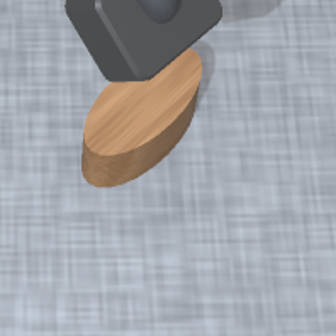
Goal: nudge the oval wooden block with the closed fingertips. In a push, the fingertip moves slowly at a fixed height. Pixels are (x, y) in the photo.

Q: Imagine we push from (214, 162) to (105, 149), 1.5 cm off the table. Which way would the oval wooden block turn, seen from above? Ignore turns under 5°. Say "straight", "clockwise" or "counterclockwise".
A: clockwise

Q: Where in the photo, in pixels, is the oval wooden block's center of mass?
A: (141, 116)

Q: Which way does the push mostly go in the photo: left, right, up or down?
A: left
